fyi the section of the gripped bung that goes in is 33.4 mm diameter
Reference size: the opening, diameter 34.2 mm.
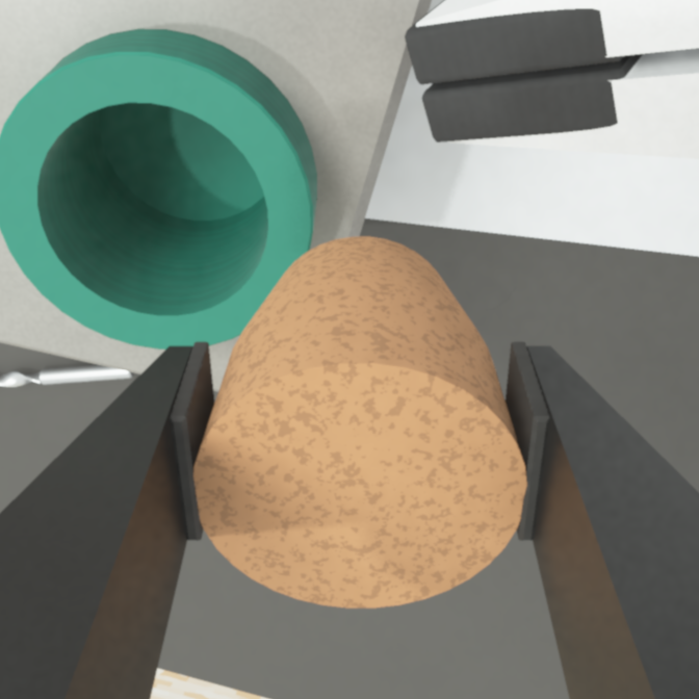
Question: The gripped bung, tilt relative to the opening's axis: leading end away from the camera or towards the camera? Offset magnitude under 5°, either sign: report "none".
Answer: none
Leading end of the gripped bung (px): [361, 317]
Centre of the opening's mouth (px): [153, 217]
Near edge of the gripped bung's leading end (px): [386, 239]
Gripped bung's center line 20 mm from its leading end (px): [360, 404]
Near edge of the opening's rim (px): [170, 106]
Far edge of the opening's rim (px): [139, 312]
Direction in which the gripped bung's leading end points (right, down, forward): [0.01, -0.58, 0.81]
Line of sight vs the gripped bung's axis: 32°
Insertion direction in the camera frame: [0.01, -0.56, 0.83]
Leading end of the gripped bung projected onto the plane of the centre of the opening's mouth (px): [361, 267]
